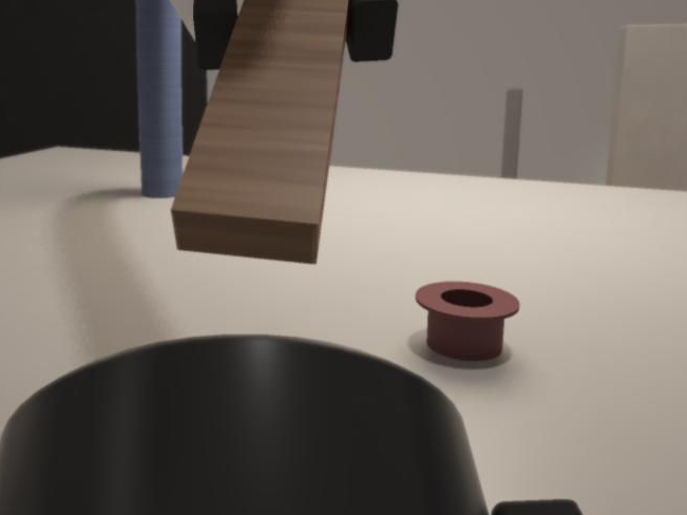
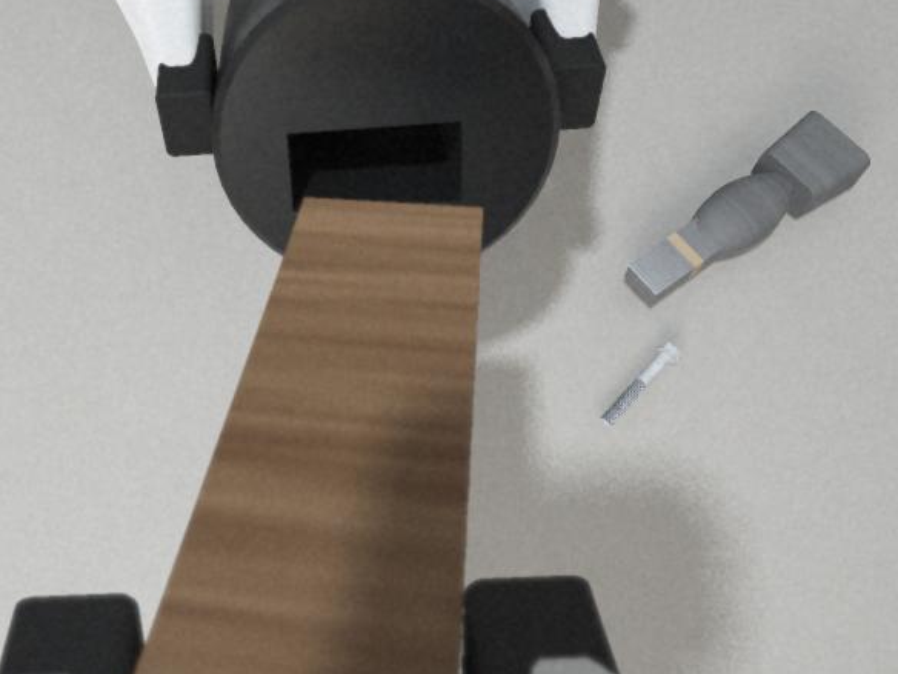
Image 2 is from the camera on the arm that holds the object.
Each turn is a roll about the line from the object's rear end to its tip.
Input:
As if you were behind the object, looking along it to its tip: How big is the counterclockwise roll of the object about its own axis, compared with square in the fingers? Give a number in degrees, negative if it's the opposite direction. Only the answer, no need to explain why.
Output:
0

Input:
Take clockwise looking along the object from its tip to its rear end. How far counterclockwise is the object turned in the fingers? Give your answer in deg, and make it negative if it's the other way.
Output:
0
